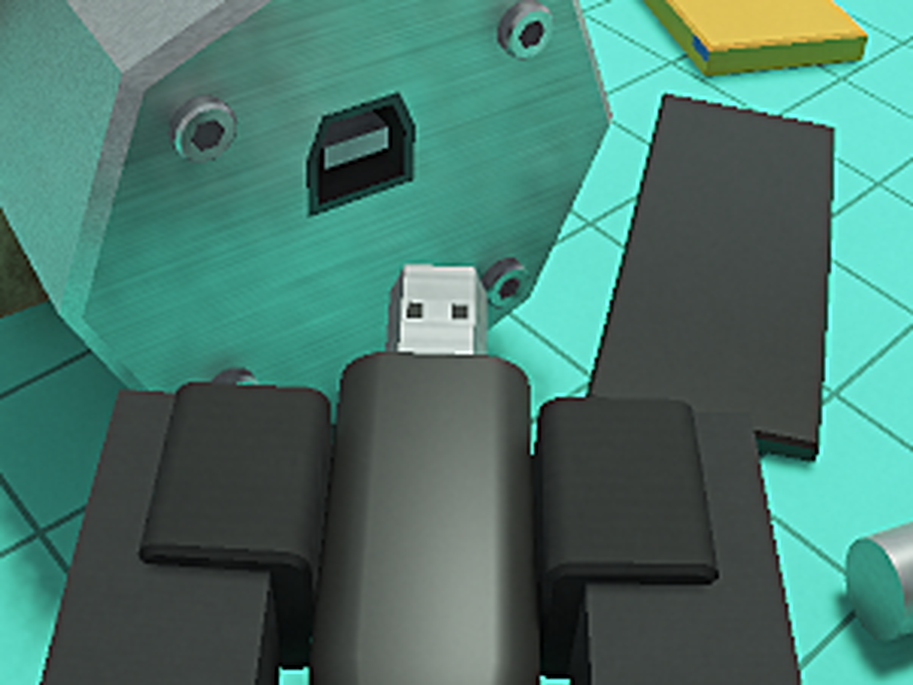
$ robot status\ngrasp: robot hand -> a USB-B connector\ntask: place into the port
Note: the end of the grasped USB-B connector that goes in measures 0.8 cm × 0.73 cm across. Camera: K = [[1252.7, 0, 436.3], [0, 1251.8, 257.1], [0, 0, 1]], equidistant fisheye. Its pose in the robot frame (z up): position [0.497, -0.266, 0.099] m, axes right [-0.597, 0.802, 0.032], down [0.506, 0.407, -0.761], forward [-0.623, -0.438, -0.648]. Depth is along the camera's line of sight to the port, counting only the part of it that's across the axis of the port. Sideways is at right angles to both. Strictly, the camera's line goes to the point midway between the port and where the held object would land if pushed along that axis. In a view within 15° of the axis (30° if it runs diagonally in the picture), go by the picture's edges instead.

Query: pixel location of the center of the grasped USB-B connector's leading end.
(438, 298)
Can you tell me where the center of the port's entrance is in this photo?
(361, 152)
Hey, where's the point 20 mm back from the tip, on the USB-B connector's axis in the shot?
(431, 482)
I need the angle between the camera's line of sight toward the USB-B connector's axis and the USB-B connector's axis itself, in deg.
41
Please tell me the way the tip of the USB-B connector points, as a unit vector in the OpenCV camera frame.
[0.03, -0.63, 0.77]
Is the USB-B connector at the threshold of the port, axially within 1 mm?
No
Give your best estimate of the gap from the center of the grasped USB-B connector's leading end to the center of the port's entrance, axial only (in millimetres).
12.5
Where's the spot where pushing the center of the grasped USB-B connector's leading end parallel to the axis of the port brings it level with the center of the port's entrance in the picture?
(362, 216)
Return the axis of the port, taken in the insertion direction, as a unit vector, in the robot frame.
[-0.36, -0.93, 0.00]
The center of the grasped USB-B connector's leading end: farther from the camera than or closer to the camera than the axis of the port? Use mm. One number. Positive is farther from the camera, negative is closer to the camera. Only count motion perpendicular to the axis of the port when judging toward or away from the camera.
6.0
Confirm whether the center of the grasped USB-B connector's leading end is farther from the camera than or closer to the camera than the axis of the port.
Farther
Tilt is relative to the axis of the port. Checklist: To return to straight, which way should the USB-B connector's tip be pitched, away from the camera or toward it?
The tip should be pitched 21° toward the camera.
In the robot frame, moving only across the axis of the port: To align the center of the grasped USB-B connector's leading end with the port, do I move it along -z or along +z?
+z
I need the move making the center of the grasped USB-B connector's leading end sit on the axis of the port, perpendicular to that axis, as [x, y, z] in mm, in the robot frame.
[0.1, 0.0, 7.1]
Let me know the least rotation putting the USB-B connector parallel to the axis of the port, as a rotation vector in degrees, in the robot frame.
[-1, 0, 34]
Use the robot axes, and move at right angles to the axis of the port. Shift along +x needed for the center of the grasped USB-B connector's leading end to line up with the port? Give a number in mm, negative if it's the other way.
0.1
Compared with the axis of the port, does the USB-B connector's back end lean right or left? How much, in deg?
27 degrees left
